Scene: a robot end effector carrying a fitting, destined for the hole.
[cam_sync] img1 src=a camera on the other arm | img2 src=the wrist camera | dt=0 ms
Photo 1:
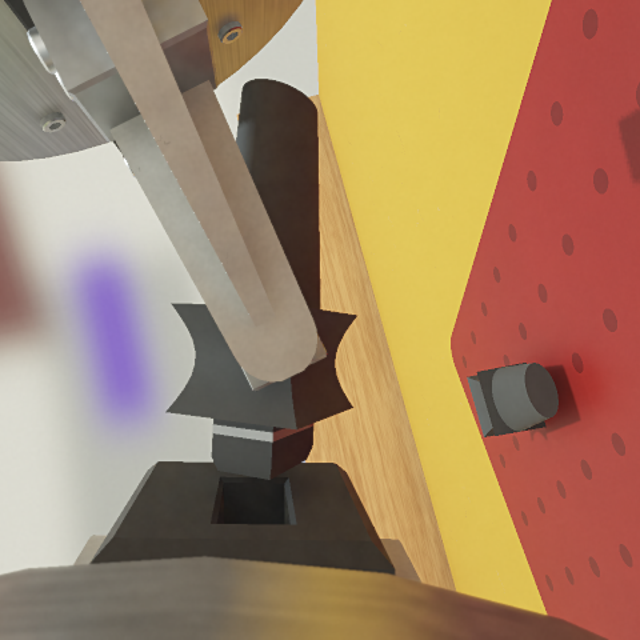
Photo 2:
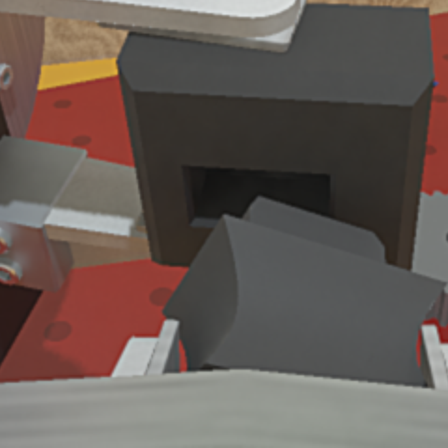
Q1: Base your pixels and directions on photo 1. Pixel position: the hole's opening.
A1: (253, 498)

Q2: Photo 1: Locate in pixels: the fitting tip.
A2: (264, 464)

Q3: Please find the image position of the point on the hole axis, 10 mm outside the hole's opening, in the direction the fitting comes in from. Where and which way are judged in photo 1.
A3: (253, 434)

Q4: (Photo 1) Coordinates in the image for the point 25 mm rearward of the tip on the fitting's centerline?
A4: (271, 314)

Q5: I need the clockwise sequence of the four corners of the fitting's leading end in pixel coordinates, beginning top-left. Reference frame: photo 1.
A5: (217, 470), (260, 452), (306, 459), (269, 479)

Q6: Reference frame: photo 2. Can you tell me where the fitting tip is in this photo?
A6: (302, 234)

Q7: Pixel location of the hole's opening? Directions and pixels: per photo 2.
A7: (259, 201)

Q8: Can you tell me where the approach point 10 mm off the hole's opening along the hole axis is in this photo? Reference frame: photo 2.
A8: (249, 264)

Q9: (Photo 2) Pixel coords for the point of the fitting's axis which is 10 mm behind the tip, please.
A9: (300, 304)

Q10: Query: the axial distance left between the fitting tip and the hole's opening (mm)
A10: 3

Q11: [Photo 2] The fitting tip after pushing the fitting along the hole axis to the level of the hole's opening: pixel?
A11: (304, 213)

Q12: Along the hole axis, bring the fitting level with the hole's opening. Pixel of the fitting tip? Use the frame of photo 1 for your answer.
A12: (264, 485)

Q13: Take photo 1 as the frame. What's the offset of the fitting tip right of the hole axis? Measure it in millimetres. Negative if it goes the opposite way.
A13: 2

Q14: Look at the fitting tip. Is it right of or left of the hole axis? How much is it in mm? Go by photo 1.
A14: 2 mm right

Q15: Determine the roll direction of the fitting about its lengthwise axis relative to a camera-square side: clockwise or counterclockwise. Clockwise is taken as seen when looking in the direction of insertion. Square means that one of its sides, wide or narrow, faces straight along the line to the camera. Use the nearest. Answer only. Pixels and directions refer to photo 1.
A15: Clockwise

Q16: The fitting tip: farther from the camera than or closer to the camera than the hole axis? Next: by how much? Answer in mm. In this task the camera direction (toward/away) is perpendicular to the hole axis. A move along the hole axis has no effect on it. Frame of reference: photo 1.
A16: 6 mm farther

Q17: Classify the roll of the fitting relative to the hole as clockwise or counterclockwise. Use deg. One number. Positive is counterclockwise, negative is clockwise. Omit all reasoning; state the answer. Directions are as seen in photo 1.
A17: -25

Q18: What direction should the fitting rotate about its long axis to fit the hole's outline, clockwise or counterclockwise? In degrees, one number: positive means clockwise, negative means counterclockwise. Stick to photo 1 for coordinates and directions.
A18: -25

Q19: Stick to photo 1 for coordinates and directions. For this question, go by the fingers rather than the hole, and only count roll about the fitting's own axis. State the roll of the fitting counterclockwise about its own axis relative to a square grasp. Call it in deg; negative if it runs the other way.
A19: -25

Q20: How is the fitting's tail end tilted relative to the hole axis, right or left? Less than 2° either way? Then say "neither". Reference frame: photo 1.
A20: Right

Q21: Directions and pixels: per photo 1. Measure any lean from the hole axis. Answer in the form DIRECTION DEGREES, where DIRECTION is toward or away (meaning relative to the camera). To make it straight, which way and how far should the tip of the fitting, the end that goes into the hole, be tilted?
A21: away 3

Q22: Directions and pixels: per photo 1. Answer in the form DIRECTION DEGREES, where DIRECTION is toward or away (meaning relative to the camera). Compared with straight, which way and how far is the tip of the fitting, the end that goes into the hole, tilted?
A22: toward 3

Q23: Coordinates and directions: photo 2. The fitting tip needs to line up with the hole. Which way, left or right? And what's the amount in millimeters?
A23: 6 mm left

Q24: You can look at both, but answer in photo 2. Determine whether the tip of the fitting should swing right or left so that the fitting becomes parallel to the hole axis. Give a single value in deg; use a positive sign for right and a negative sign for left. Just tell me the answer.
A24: 4

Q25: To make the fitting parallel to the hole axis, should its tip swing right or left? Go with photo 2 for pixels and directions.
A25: Right

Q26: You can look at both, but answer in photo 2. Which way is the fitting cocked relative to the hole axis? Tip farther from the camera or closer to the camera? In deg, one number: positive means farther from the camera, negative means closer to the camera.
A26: -2
